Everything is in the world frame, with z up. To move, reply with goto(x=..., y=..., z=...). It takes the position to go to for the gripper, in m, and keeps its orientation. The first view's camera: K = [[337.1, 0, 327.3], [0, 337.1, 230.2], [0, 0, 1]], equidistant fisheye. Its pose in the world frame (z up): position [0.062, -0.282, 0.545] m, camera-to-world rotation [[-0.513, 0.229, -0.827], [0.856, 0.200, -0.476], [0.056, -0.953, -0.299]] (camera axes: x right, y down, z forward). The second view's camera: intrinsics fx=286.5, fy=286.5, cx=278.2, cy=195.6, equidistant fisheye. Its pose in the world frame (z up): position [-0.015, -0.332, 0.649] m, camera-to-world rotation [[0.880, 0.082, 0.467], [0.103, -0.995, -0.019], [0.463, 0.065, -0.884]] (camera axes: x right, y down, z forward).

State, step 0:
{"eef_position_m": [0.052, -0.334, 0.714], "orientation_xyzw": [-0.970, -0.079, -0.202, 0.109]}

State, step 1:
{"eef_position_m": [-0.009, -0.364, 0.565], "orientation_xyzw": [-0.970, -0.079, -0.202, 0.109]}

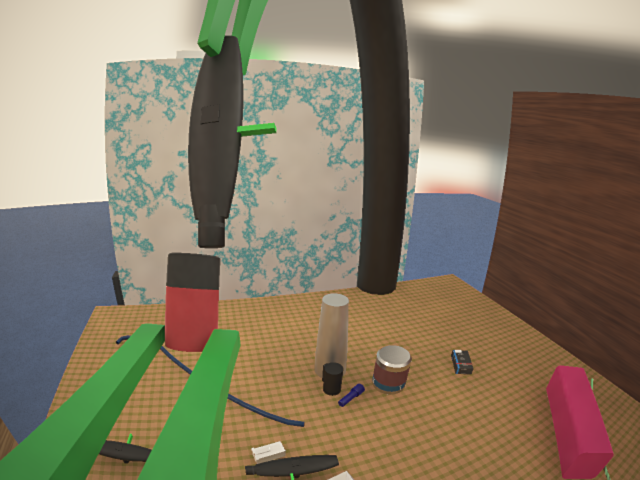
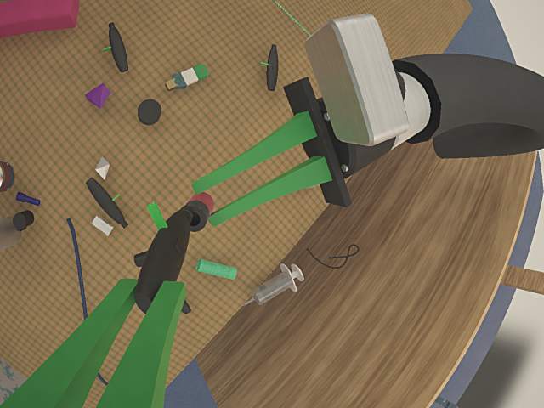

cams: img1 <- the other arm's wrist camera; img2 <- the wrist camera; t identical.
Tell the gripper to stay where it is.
goto(x=-0.009, y=-0.364, z=0.565)
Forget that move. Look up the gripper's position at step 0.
[0.052, -0.334, 0.714]
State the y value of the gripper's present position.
-0.364
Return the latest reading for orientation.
[-0.970, -0.079, -0.202, 0.109]
